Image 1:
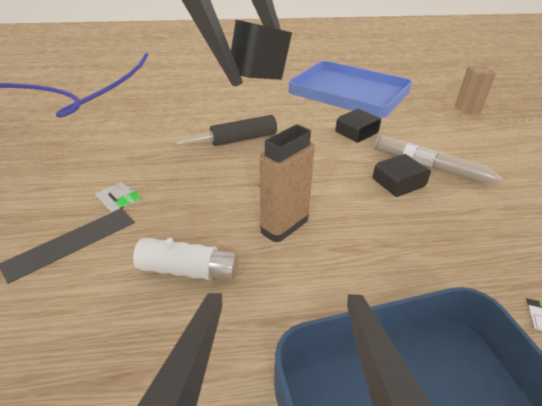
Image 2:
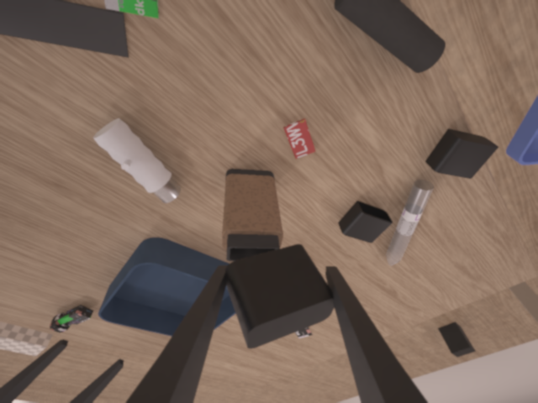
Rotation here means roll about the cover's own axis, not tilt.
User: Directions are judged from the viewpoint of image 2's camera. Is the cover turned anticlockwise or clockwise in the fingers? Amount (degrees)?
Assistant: clockwise, 6.8 degrees

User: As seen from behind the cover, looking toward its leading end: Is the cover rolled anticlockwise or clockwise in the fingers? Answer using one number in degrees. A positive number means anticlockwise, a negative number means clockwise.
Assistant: -6.8
